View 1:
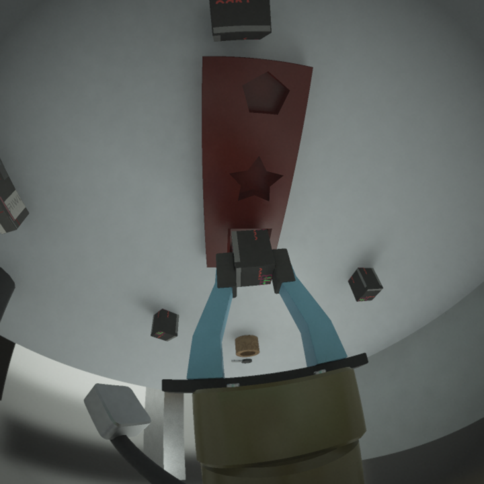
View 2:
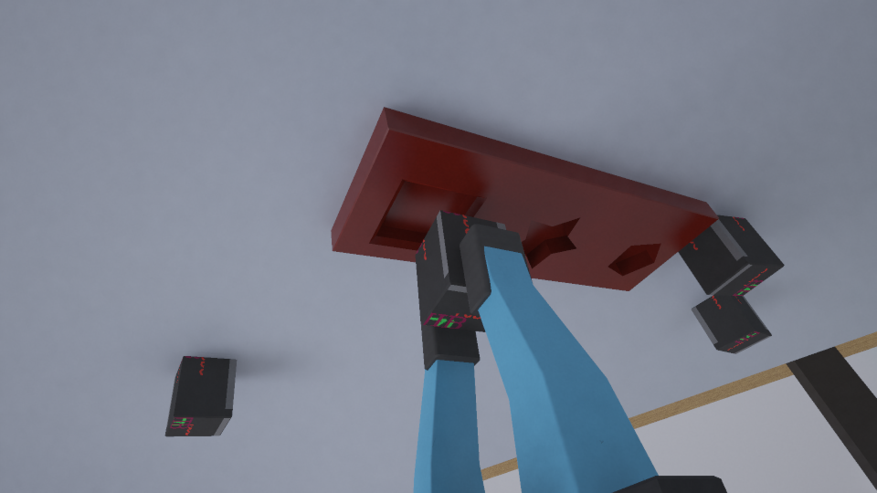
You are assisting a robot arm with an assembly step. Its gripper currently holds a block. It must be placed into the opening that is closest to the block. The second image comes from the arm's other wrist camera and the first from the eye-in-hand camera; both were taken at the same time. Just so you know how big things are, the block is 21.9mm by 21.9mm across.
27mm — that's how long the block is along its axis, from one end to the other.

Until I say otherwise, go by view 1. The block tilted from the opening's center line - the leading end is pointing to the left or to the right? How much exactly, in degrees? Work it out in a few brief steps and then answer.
Leading end at (248, 241)
20 mm back along its center line: (252, 266)
If it were straight, that would be at (252, 264)
The difference has a component of 0.3 px to the right
At about 1.7 px/mm, that's 0.3 / 1.7 = 0.2 mm
Its tail end leans asin(0.2 / 20) = 1° that way, so its leading end points to the left
So: left, 1 degree
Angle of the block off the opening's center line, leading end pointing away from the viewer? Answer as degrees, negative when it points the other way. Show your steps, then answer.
Leading end at (248, 241)
20 mm back along its center line: (252, 266)
If it were straight, that would be at (252, 264)
The difference has a component of 2.2 px away from the viewer
At about 1.08 px/mm, that's 2.2 / 1.08 = 2.0 mm
Its tail end leans asin(2.0 / 20) = 6° that way, so its leading end points toward the viewer
So: -6
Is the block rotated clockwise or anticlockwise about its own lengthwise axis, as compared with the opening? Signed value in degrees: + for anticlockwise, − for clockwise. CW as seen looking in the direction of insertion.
4
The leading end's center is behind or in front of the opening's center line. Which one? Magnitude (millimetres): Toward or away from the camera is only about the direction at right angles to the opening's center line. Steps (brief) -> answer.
View 1: leading end at (248, 241), opening at (248, 244)
View 2: leading end at (458, 238), opening at (426, 221)
Let g be the gap along the axis, d the offset away from view 1's camera, and s the offset to the right in view 1
s ≈ 0.6 mm
In view 1 it looks -2.0 mm out along the axis: 0.71 g + 0.71 d = -2.0
In view 2 it looks 7.9 mm out along the axis: 0.75 g - 0.25 d + 0.61 s = 7.9
Solving: g = 6.8 mm, d = -9.6 mm
So: in front, 9.6 mm
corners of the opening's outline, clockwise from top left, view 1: (230, 230), (268, 230), (263, 256), (229, 257)
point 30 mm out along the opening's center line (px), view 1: (253, 278)
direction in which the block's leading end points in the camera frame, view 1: [-0.09, -0.77, 0.64]
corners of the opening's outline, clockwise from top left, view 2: (406, 185), (478, 201), (444, 250), (376, 240)
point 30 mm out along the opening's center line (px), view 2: (445, 298)
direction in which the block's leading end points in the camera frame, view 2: [-0.09, -0.77, 0.64]
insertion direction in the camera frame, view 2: [-0.19, -0.76, 0.61]
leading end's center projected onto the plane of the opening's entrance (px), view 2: (454, 223)
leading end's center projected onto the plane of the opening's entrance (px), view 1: (247, 234)
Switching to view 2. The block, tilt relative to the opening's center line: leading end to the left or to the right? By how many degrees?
right, 6 degrees
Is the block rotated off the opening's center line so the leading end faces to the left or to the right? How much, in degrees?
right, 6 degrees
